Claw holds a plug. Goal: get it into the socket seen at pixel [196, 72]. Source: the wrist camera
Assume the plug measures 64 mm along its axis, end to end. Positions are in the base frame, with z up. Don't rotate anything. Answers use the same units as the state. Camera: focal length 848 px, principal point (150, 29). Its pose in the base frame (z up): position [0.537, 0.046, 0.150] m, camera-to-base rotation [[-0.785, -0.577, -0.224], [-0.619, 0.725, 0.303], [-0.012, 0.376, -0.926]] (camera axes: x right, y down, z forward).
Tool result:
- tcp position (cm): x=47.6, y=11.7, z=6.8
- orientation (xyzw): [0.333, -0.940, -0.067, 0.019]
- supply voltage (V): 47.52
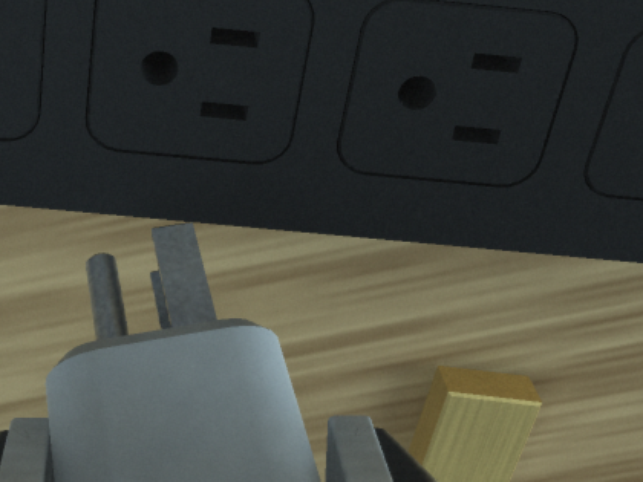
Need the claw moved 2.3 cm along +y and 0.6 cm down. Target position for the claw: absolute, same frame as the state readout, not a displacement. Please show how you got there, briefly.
Now at x=47.6, y=11.7, z=6.8
Move by x=0.0, y=2.3, z=-0.6
x: 47.6 + 0.0 = 47.6
y: 11.7 + 2.3 = 14.0
z: 6.8 - 0.6 = 6.2
Answer: x=47.6, y=14.0, z=6.2
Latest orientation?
[0.333, -0.940, -0.067, 0.019]
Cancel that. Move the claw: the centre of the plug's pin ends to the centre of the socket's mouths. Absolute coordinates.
x=48.5, y=9.1, z=5.7
